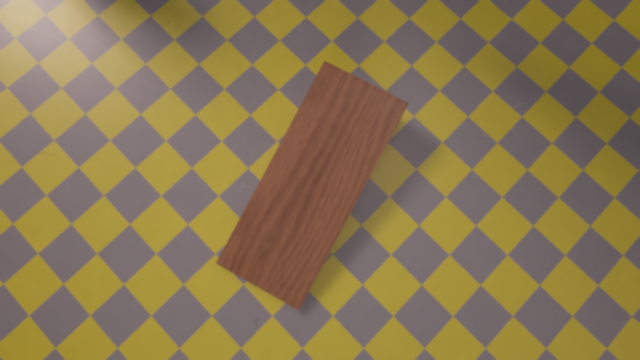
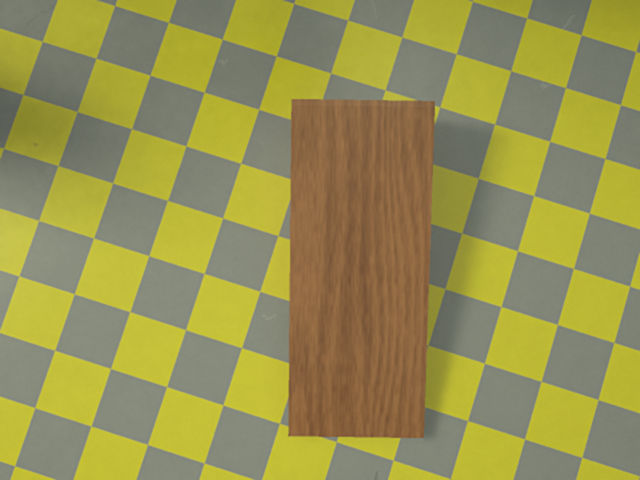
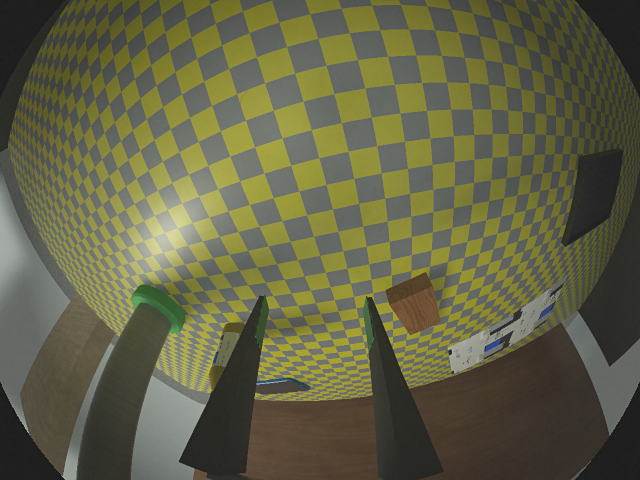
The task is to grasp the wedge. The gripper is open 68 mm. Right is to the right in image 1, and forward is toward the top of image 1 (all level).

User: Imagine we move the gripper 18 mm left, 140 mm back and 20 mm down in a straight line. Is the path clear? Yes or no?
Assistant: Yes
